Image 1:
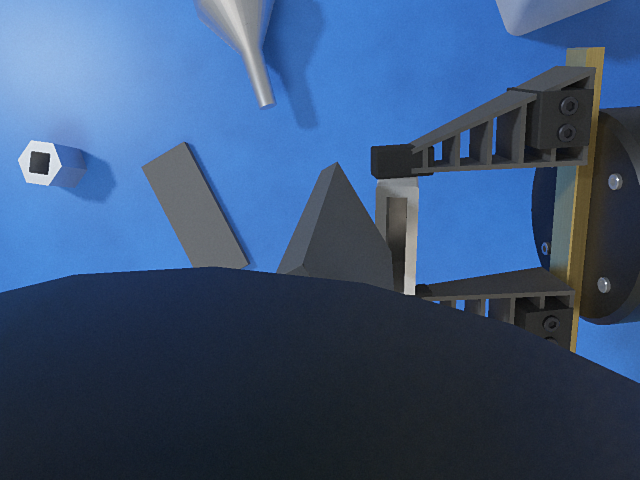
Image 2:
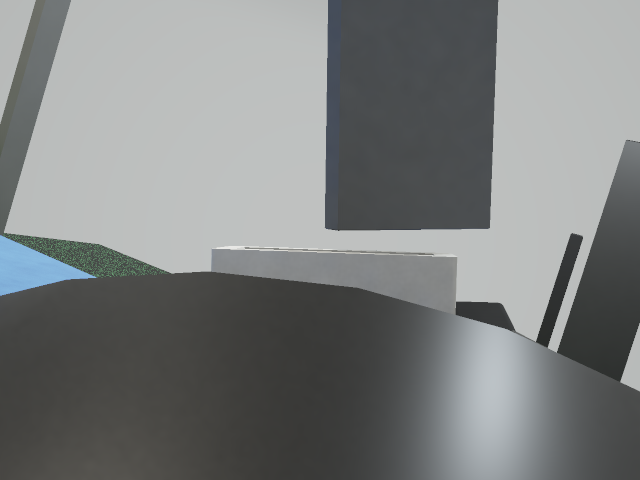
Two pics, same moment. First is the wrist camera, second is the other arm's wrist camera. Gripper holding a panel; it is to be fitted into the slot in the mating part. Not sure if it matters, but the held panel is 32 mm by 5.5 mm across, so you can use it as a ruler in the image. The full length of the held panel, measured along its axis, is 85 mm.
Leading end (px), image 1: [356, 211]
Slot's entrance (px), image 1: [395, 248]
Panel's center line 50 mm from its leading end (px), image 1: [349, 273]
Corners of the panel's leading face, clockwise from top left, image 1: [321, 170], [337, 161], [391, 251], [375, 260]
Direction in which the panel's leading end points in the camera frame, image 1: [0.09, -0.31, 0.95]
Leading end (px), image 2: [410, 228]
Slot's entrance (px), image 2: [334, 250]
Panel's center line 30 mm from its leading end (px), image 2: [414, 63]
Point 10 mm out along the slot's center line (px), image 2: [336, 191]
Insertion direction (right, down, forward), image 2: [-0.03, 1.00, 0.03]
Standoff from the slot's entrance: 0.40 cm
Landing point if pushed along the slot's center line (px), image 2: [409, 250]
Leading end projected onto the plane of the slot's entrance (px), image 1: [358, 208]

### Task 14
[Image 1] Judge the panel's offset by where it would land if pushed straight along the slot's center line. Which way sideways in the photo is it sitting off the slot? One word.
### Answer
left

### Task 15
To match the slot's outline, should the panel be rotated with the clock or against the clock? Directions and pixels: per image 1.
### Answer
with

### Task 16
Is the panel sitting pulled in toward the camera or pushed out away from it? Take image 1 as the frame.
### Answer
Pulled in toward the camera, 10.7 mm.

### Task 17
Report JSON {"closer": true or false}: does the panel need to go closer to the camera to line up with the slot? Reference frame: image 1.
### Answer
{"closer": false}

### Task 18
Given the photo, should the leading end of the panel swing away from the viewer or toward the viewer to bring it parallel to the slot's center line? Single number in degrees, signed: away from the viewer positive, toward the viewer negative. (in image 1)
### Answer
0.0

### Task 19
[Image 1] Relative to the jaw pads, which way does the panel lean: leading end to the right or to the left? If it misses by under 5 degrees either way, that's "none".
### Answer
none

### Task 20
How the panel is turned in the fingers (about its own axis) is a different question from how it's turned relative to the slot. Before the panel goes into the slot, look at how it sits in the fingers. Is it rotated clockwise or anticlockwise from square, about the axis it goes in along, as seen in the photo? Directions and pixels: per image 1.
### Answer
It's rotated anticlockwise from square.

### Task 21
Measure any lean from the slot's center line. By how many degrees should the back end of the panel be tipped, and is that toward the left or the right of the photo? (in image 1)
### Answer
3.0°, toward the left.

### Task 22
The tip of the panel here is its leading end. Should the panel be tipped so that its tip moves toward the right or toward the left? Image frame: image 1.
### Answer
Its tip should move toward the right.

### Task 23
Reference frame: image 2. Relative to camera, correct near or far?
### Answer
Near

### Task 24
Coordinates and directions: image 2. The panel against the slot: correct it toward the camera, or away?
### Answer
toward the camera
